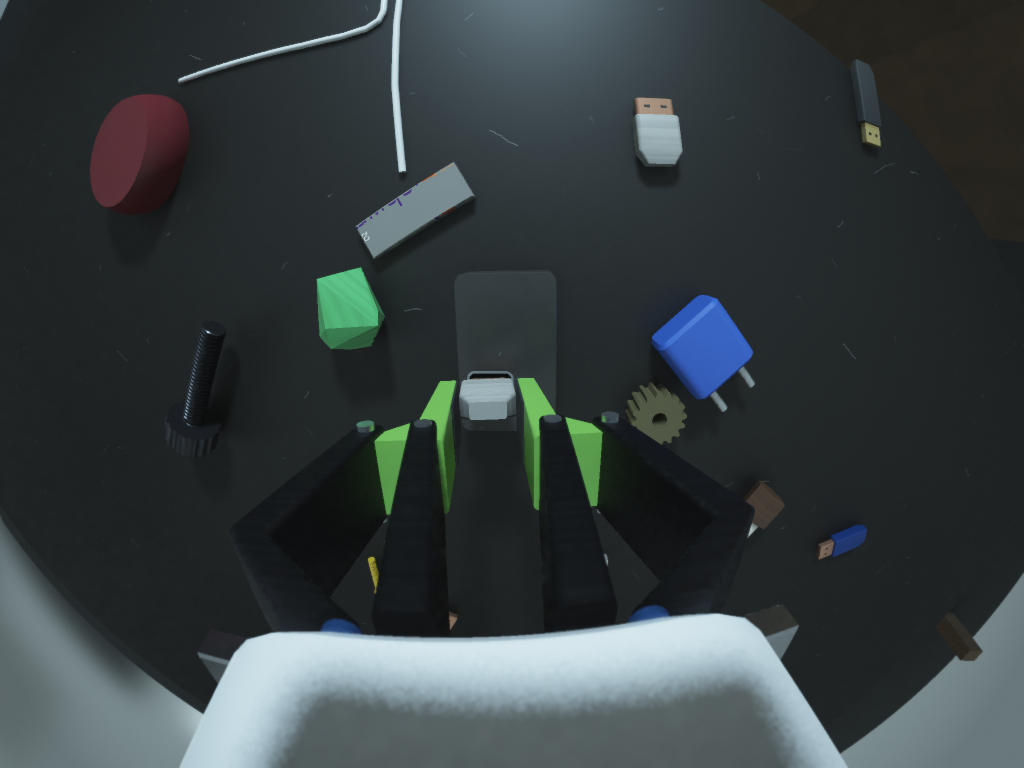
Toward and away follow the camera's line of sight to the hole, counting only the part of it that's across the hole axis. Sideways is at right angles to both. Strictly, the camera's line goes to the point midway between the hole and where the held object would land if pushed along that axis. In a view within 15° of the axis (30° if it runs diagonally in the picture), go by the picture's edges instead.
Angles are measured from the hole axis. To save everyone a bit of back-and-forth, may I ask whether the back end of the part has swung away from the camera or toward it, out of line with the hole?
Toward
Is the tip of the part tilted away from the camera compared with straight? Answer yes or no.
yes
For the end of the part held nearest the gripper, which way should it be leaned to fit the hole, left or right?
left
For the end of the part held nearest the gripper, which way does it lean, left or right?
right
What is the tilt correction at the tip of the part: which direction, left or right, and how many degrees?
Right, 6°
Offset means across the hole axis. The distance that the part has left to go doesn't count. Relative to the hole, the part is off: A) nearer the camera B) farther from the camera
A
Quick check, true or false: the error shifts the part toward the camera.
True
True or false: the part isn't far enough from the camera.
True
